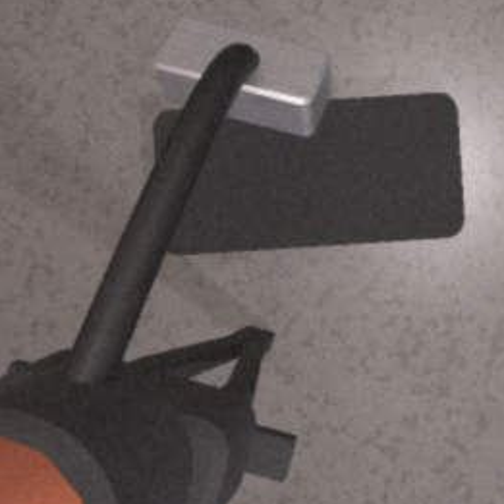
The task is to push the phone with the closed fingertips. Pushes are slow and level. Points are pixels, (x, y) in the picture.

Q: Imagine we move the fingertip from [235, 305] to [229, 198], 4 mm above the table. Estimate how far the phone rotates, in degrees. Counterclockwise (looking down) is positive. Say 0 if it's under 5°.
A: -18
